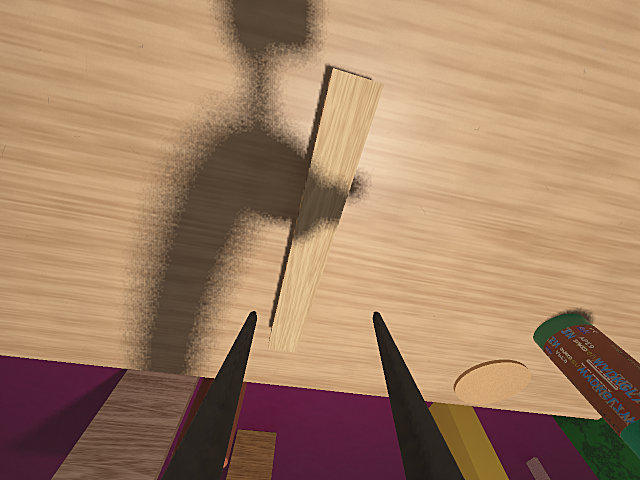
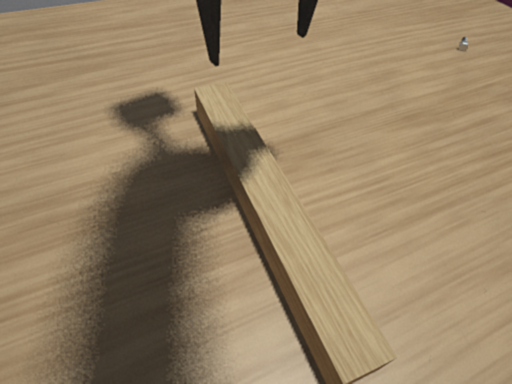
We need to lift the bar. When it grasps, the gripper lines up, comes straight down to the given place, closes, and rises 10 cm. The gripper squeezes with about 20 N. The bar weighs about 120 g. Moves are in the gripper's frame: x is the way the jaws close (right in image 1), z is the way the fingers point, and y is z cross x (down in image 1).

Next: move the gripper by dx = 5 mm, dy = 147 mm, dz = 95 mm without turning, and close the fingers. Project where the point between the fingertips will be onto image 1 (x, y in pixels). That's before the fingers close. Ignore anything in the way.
[319, 345]

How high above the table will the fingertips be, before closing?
15 mm

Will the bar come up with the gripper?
No

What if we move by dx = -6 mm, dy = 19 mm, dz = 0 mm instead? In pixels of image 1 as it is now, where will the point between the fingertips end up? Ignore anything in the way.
[301, 342]

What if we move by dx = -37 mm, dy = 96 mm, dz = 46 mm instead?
[268, 356]

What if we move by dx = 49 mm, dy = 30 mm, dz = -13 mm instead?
[418, 382]

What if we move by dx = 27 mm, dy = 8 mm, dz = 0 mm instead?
[372, 328]

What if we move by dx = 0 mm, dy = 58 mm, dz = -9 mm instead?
[314, 405]

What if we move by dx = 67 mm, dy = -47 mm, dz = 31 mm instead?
[456, 195]

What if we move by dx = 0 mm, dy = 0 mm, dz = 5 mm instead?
[315, 306]
